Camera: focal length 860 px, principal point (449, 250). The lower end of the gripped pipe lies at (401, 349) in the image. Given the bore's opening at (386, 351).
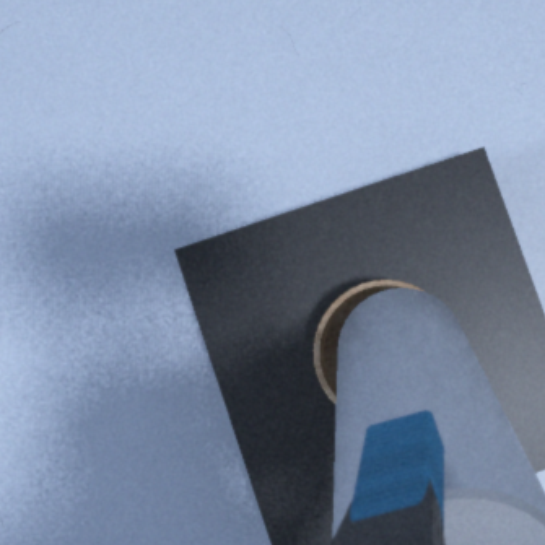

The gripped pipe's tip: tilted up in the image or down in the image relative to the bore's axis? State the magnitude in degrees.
16.3° up
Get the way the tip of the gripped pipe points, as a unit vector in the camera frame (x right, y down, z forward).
[-0.12, -0.17, 0.98]
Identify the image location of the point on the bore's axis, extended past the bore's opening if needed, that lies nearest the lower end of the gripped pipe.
(386, 351)
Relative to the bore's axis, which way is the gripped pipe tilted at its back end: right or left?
right
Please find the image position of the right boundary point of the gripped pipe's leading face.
(464, 349)
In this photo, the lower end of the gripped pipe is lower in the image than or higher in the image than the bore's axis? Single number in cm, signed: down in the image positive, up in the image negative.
-0.06
